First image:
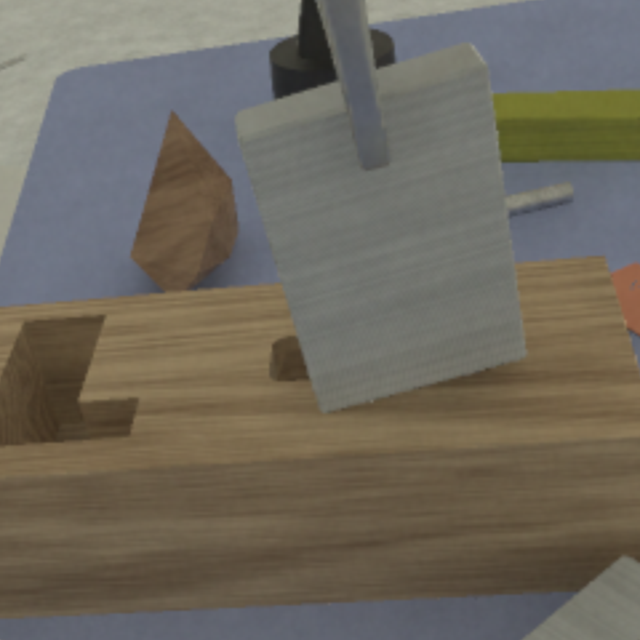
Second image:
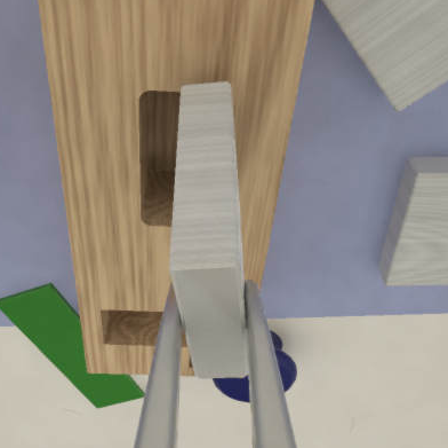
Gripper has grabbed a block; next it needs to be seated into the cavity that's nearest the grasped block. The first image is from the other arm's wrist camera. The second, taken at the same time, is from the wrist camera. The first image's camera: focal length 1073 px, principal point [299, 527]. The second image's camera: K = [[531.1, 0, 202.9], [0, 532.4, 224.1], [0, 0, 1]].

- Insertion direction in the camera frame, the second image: [-0.01, -0.64, 0.77]
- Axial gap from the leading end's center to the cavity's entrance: 2.7 mm
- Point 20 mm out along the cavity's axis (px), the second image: [165, 208]
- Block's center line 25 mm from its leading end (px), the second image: [213, 212]
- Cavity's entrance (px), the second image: [168, 165]
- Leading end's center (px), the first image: [418, 371]
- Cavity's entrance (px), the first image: [377, 351]
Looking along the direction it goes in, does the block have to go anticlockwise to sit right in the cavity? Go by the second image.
No
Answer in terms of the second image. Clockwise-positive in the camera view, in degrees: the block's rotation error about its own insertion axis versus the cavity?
-9°
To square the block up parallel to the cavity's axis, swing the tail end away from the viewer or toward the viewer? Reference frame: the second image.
Toward
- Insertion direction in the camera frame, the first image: [0.13, 0.72, 0.68]
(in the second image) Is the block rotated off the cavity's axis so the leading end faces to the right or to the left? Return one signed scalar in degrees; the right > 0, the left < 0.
0
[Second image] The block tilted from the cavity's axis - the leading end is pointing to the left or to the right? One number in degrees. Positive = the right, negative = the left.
0
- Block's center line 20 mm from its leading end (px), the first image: [399, 286]
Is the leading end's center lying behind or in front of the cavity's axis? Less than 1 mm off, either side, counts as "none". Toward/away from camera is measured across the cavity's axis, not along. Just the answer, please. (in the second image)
In front
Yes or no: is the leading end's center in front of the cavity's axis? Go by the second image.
Yes
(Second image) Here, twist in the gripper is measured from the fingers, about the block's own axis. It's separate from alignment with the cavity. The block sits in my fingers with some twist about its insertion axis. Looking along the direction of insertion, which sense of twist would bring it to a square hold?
Clockwise
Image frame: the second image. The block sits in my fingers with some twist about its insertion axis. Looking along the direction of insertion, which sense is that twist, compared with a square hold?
Counterclockwise
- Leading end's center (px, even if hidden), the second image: [212, 147]
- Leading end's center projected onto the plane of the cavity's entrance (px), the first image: [418, 382]
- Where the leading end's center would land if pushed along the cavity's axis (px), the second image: [212, 142]
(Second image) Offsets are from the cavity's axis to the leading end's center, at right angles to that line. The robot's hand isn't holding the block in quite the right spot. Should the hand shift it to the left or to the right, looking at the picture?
It should shift it to the left.
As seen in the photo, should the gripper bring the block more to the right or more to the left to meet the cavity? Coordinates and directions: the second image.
It should bring it more to the left.
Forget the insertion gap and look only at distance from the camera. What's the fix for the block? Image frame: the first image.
Move it away from the camera.
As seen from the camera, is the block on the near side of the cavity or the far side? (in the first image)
near
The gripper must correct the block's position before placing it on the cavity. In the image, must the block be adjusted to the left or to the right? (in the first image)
To the left
